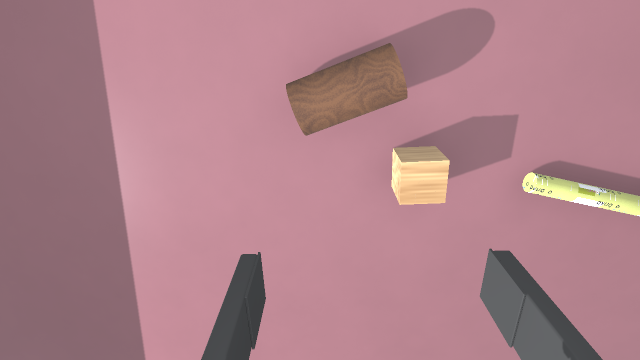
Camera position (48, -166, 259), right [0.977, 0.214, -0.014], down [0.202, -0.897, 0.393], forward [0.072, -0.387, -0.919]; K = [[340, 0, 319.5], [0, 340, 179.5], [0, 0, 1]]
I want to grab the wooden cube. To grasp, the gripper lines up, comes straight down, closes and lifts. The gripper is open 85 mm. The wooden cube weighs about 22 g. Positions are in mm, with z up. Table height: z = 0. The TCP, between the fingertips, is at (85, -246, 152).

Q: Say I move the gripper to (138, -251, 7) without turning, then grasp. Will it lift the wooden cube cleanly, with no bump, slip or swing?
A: Yes

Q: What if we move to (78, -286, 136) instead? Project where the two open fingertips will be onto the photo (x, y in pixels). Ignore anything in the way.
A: (242, 318) and (422, 317)

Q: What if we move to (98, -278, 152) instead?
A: (283, 340) and (483, 338)
